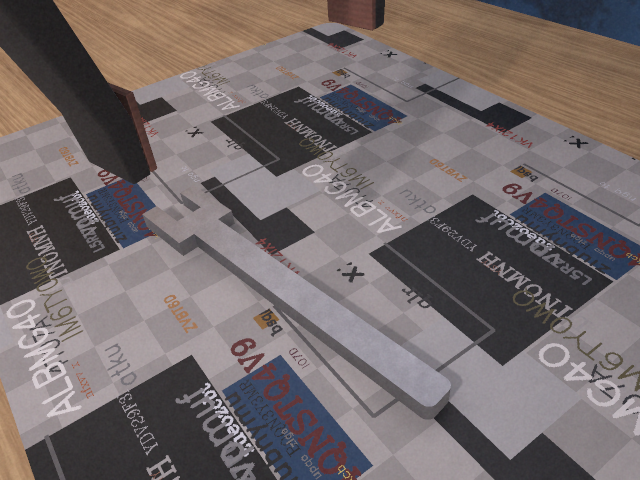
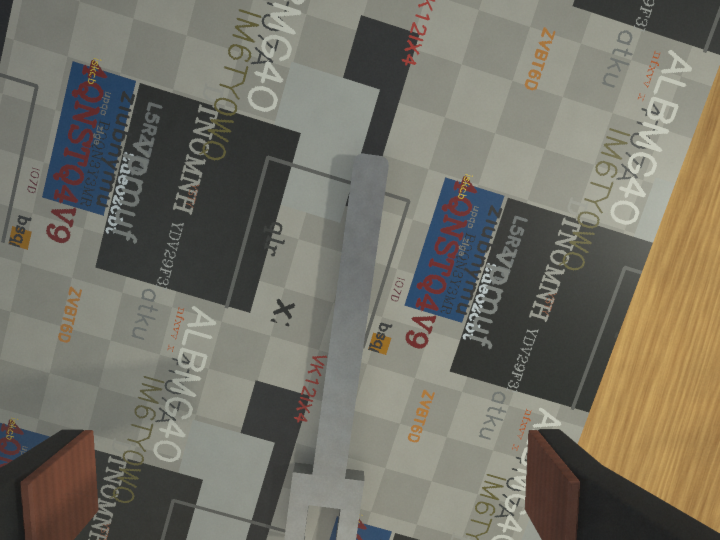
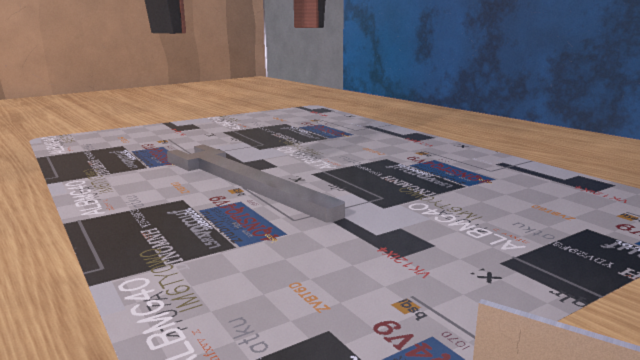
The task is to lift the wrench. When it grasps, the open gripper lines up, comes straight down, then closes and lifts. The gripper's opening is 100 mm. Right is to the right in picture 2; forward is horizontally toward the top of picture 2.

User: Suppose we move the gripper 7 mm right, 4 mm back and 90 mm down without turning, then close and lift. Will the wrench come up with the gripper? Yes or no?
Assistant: Yes

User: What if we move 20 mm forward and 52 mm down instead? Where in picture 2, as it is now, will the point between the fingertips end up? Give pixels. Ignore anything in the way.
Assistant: [325, 332]

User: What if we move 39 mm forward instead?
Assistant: [310, 304]

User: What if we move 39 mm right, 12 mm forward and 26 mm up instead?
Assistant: [520, 485]

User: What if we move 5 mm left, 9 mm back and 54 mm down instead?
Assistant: [310, 410]
